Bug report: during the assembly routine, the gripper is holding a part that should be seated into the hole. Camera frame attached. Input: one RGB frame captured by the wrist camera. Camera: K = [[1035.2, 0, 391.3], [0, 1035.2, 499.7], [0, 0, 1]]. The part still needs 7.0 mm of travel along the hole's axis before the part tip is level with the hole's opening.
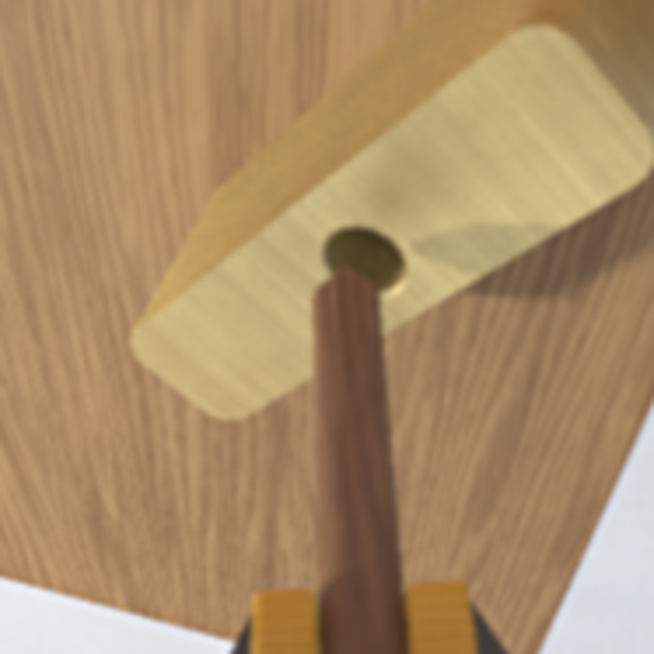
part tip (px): (344, 274)
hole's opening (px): (364, 263)
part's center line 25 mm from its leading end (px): (350, 391)
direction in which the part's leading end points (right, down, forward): [-0.06, -0.80, 0.60]
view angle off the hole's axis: 43°
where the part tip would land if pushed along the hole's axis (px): (356, 245)

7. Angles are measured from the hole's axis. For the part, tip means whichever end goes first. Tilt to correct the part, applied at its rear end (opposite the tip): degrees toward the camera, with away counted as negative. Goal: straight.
-6°

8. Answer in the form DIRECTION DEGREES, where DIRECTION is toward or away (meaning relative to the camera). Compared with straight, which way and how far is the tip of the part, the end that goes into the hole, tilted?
away 6

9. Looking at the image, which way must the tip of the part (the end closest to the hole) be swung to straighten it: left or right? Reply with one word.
right

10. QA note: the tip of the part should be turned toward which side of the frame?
Right

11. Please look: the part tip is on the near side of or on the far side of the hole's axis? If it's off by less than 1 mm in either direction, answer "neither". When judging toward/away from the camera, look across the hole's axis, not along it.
near side
